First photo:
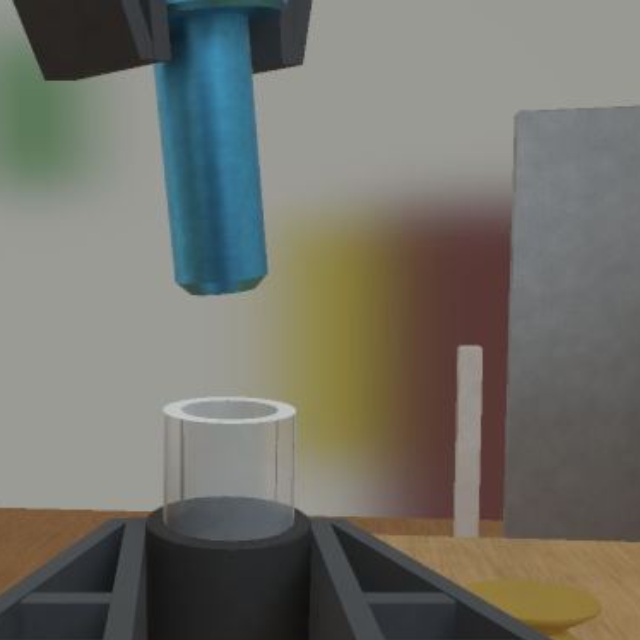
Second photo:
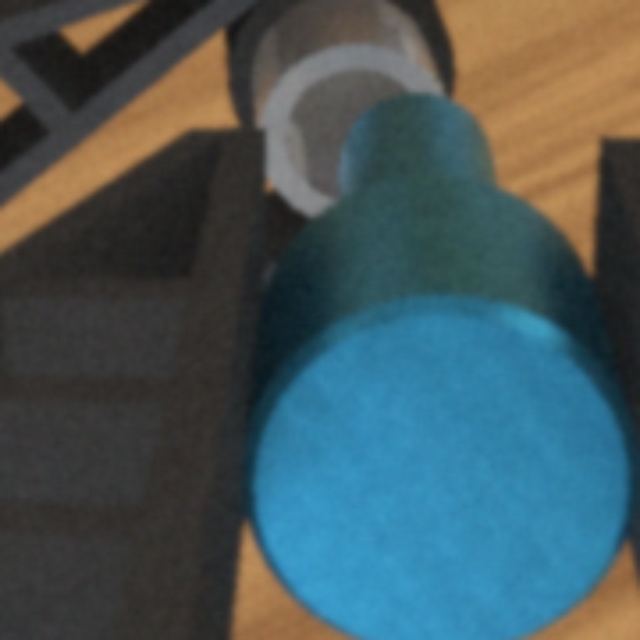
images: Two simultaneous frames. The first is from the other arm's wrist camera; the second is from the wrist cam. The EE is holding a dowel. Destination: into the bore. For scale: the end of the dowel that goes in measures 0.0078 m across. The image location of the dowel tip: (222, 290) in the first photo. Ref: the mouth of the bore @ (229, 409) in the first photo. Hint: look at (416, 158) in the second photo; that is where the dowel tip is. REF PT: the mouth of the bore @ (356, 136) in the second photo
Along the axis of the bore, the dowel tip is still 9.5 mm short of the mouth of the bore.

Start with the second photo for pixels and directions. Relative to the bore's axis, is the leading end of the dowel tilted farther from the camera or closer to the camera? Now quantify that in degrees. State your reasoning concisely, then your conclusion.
If it were straight, the dowel would be seen about 24° from end-on
It's seen about 20° from end-on
Its rear end leans 24 - 20 = 4° closer to the camera, so its leading end points farther from the camera
Final answer: Farther, 4 degrees
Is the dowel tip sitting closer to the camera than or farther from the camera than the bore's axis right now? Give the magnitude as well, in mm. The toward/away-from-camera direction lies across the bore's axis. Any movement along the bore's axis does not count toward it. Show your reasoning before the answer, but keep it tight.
The second photo: leading end at (416, 158), bore at (356, 136)
The first photo: leading end at (222, 290), bore at (229, 409)
Let g be the gap along the axis, d the offset away from the second photo's camera, and s the offset to the right in the second photo
s ≈ 2.9 mm
In the second photo it looks 1.8 mm out along the axis: 0.39 g + 0.92 d - 0.03 s = 1.8
In the first photo it looks 10.0 mm out along the axis: 0.98 g - 0.08 d + 0.18 s = 10.0
Solving: g = 9.5 mm, d = -2.0 mm
Final answer: Closer, 2.0 mm
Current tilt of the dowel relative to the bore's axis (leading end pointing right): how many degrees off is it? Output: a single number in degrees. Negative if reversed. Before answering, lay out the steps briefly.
Leading end at (416, 158)
30 mm back along its center line: (437, 431)
If it were straight, that would be at (508, 470)
The difference has a component of 59.6 px left
At about 26.91 px/mm, that's 59.6 / 26.91 = 2.2 mm
Its rear end leans asin(2.2 / 30) = 4° that way, so its leading end points right
Final answer: 4
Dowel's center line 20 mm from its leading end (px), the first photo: (199, 37)
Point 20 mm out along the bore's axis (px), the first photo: (231, 158)
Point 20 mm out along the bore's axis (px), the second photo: (392, 297)
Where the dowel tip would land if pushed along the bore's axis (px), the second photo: (397, 92)
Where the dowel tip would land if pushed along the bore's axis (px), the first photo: (221, 401)
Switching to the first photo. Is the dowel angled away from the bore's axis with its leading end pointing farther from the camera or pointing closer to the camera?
Farther
